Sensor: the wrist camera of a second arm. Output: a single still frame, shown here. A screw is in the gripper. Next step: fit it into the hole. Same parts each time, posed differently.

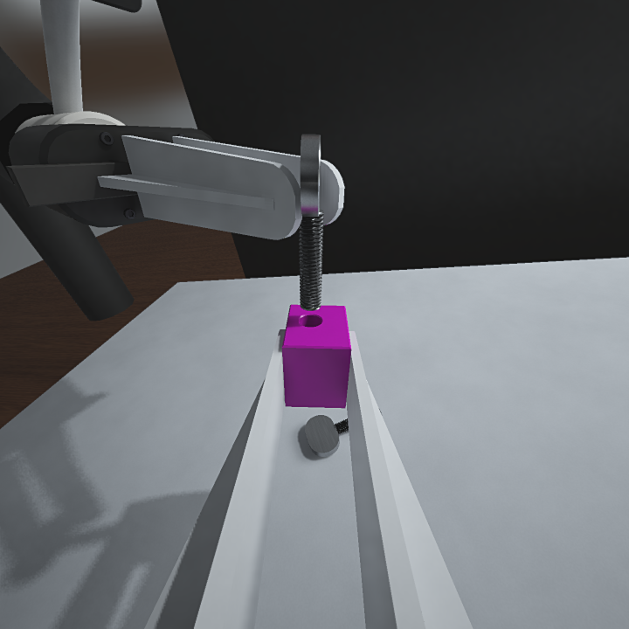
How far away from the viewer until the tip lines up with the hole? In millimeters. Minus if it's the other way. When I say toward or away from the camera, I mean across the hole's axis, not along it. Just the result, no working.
0.0
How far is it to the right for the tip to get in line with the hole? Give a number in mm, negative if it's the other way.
0.0
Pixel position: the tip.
[310, 306]

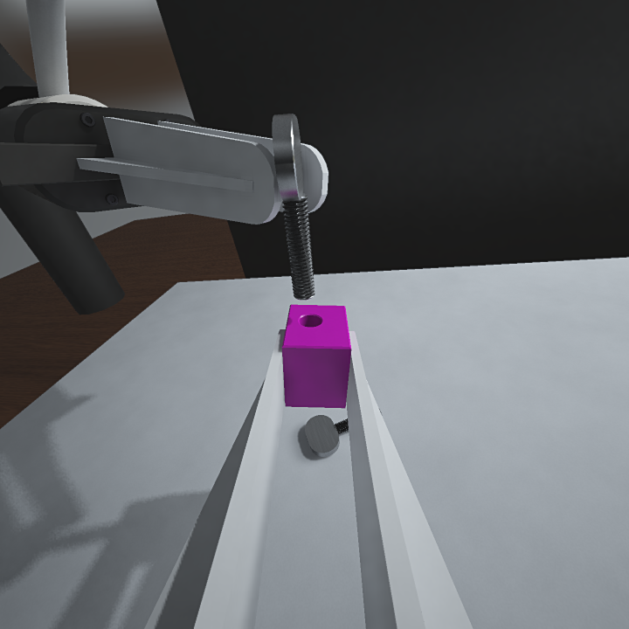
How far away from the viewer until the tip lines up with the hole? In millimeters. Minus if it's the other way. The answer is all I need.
-0.2
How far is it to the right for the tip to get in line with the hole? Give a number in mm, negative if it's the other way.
2.3
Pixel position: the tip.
[304, 295]

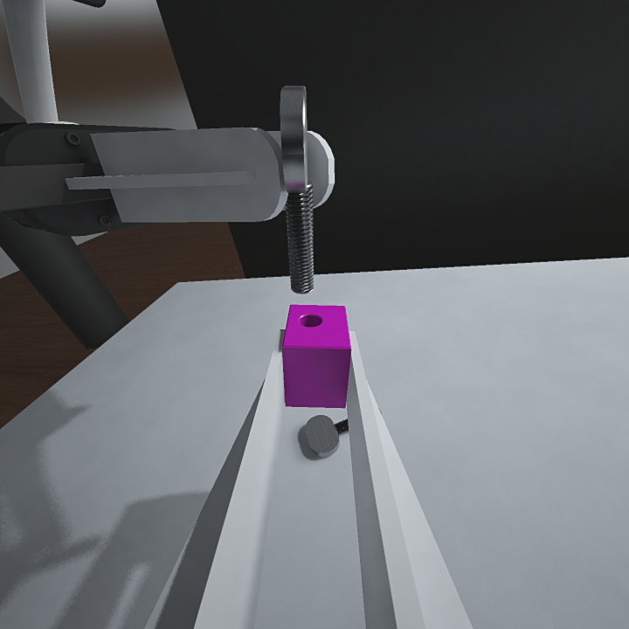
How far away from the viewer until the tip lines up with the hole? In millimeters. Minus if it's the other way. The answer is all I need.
3.9
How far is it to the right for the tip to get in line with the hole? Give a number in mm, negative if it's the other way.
2.9
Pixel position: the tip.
[302, 287]

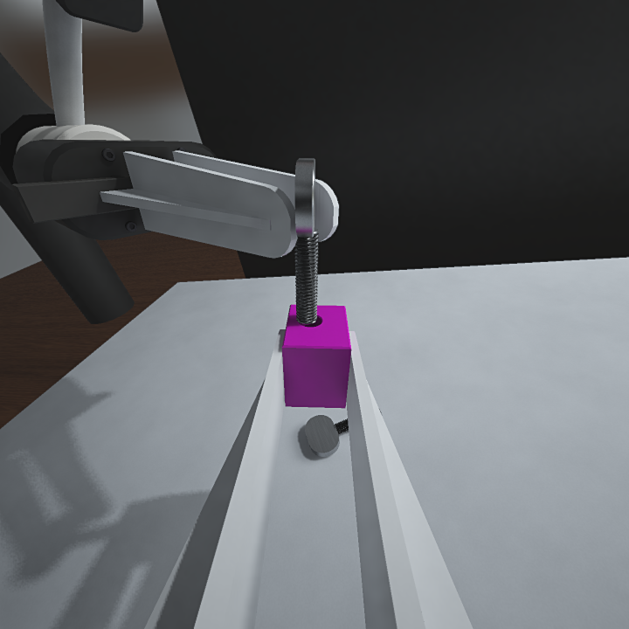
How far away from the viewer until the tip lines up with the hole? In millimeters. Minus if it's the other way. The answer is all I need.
-0.4
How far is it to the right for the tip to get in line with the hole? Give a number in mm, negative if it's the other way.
1.5
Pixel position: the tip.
[306, 319]
